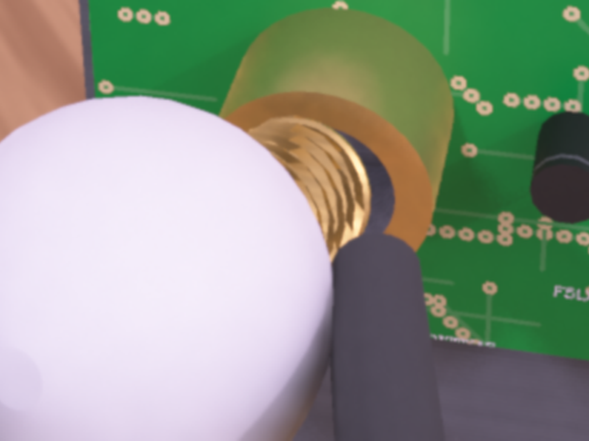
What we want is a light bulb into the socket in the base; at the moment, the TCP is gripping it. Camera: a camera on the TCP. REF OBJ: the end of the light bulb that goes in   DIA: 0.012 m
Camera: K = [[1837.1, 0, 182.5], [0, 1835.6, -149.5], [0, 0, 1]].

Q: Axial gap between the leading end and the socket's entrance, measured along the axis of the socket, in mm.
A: 5.5 mm

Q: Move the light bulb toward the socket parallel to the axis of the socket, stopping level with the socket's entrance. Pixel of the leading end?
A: (317, 148)

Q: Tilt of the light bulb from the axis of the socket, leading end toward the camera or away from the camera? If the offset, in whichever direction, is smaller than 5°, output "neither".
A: Away

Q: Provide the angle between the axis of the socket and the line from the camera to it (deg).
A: 38

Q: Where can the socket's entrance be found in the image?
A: (315, 190)

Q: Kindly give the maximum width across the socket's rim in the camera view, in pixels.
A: 161

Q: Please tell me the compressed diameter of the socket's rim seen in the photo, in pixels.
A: 126

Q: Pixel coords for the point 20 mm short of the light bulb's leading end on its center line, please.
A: (182, 268)

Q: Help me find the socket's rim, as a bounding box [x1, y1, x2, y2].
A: [238, 123, 394, 255]

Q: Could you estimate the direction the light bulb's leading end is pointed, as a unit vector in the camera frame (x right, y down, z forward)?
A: [0.47, -0.11, 0.88]

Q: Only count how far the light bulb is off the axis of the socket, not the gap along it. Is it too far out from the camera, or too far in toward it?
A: Too far in toward the camera, 4.1 mm.

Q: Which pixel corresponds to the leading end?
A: (303, 188)

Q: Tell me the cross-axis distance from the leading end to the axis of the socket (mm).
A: 4.2
